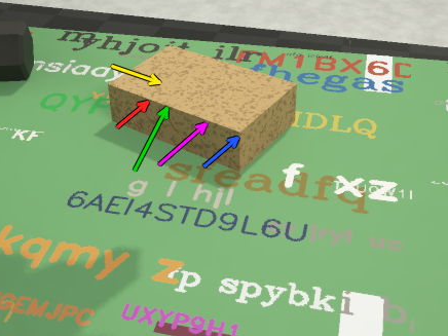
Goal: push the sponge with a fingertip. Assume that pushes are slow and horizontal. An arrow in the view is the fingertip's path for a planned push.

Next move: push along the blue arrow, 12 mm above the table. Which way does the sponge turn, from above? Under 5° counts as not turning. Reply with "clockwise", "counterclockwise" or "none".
counterclockwise

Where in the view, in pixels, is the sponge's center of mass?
(201, 102)

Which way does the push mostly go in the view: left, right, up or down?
right

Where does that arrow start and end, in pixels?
From (204, 165) to (237, 138)
